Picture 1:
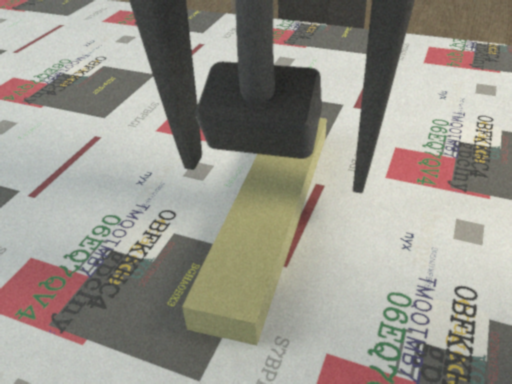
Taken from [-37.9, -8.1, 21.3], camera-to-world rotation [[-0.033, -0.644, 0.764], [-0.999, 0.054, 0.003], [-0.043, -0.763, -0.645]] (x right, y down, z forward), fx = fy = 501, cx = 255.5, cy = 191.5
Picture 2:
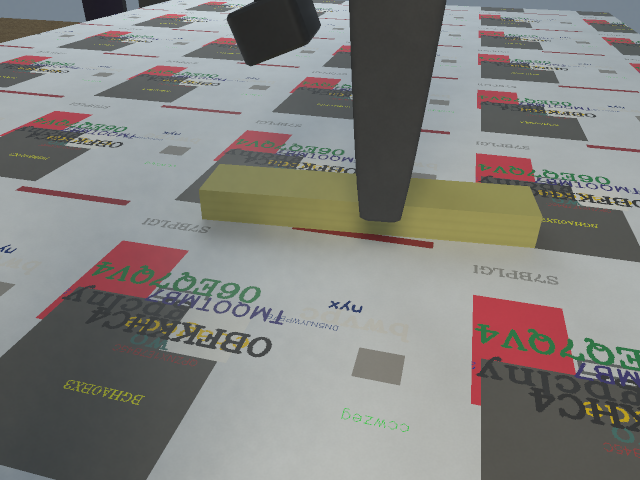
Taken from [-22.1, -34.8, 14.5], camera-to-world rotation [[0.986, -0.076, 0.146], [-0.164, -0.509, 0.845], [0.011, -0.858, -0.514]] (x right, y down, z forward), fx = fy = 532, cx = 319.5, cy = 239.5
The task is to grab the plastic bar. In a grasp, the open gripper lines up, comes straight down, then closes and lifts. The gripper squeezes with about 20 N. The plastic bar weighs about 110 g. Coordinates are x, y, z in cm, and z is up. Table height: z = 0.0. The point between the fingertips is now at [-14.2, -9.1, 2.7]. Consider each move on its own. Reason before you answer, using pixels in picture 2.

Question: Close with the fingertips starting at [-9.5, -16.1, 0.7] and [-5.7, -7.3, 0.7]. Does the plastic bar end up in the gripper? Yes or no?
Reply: Open fingertips: [518, 270] and [507, 185]
Their height above the table: 0.7 cm
Way in: clear.
The fingers overlap it by 1.2 cm from their tips.
Width at the pads: 3.6 cm
Once gripped, the pads press on it head-on.
Weight: about 110 g
Center of mass: [365, 202], 8.0 cm horizontally from the middle of where it's gripped
The pads can hold that.
Answer: Yes

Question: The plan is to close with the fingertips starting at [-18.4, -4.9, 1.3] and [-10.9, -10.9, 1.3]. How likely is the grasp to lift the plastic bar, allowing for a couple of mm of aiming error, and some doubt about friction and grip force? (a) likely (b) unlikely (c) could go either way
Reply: Open fingertips: [297, 172] and [450, 209]
Their height above the table: 1.3 cm
Way in: a finger hits the plastic bar at [449, 206].
Answer: b
